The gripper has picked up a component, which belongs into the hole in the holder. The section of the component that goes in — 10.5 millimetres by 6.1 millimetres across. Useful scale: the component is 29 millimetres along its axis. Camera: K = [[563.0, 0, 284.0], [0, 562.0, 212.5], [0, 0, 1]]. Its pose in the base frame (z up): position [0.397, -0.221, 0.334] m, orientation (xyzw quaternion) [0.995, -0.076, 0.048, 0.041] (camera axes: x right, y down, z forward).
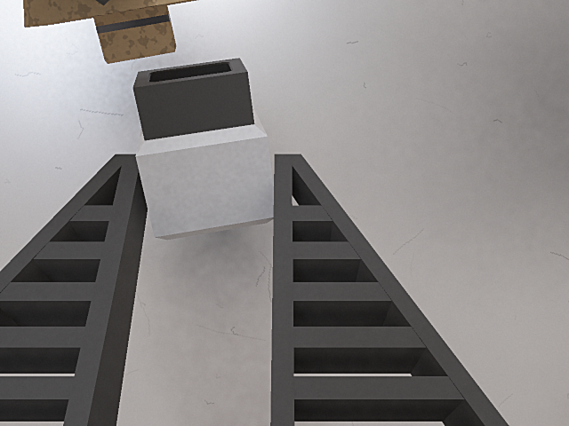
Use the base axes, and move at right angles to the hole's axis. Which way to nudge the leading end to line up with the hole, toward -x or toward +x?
+x

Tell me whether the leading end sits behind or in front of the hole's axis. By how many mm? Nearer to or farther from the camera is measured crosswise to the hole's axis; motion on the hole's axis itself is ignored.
Behind, 5 mm

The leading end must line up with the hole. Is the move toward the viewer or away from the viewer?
Toward

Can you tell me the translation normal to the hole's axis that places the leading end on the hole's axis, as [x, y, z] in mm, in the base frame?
[6.8, -1.5, 4.1]

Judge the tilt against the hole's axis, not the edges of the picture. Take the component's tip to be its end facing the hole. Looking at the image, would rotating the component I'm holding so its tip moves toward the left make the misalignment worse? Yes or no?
No

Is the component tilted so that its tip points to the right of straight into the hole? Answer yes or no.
yes

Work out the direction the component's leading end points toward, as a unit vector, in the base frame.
[0.04, -0.96, -0.27]

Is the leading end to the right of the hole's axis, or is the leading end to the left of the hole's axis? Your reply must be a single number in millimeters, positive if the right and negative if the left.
-6

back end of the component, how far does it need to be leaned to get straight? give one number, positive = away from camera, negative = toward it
-5°

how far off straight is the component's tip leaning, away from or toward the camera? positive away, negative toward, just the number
-5°

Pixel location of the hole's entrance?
(190,71)

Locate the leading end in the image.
(142,56)

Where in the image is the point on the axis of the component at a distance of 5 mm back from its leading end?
(134,22)

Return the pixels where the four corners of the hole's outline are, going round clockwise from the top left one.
(150,72), (228,61), (232,70), (148,82)

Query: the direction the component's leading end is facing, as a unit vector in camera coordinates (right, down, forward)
[0.16, 0.92, 0.36]

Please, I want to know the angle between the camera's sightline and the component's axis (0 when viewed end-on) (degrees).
87°

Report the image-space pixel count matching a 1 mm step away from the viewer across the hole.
1.3

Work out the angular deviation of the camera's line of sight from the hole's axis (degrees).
79°

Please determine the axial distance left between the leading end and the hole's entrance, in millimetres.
2 mm

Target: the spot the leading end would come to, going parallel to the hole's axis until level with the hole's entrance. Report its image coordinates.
(145,72)

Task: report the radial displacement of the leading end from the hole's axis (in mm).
8 mm
